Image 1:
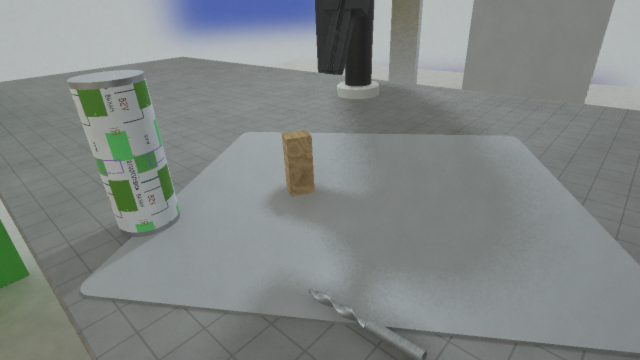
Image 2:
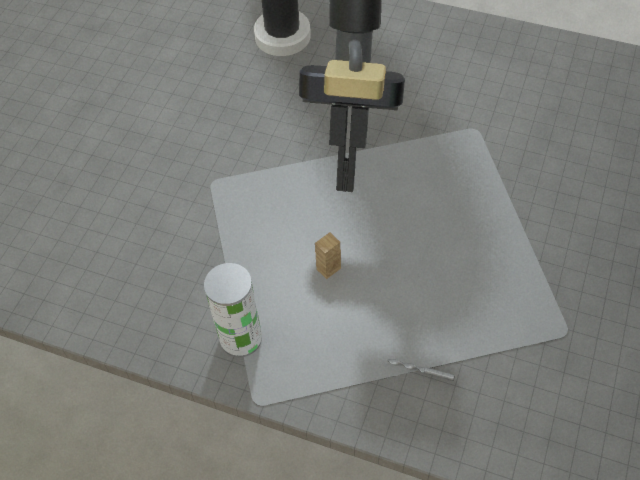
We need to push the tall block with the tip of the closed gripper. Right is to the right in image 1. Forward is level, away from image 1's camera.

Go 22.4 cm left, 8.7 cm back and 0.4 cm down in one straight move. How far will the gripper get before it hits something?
About 16.4 cm
